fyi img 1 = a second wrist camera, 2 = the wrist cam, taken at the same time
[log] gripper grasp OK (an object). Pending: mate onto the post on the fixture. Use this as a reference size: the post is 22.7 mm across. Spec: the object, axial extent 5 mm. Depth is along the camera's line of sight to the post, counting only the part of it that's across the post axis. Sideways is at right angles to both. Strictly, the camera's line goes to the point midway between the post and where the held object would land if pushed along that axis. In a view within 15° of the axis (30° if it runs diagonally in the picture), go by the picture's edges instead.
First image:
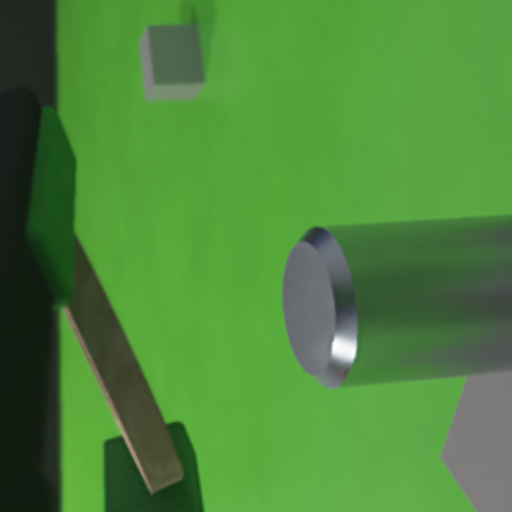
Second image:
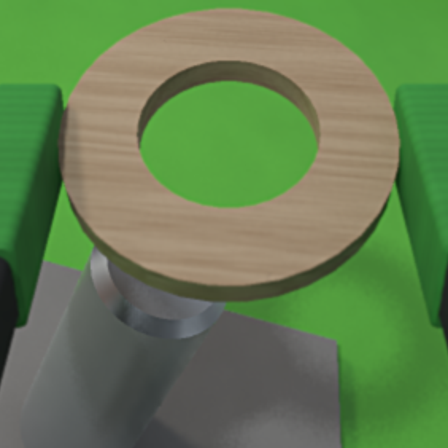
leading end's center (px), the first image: (109, 323)
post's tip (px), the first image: (306, 308)
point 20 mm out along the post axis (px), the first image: (167, 319)
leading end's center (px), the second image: (228, 149)
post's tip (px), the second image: (165, 265)
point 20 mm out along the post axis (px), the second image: (208, 185)
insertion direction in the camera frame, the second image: [-0.35, 0.71, 0.61]
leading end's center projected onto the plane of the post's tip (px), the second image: (165, 265)
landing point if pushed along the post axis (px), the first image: (306, 308)
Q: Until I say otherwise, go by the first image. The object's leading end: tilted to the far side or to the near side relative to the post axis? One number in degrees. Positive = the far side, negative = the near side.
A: -6
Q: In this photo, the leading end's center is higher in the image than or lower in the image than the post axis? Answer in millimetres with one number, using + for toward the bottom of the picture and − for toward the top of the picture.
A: 0.0
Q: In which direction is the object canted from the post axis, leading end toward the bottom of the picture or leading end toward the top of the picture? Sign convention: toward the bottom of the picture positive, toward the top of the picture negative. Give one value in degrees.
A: -21
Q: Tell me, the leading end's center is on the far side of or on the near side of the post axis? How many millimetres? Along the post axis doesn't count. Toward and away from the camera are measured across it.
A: 0.0 mm
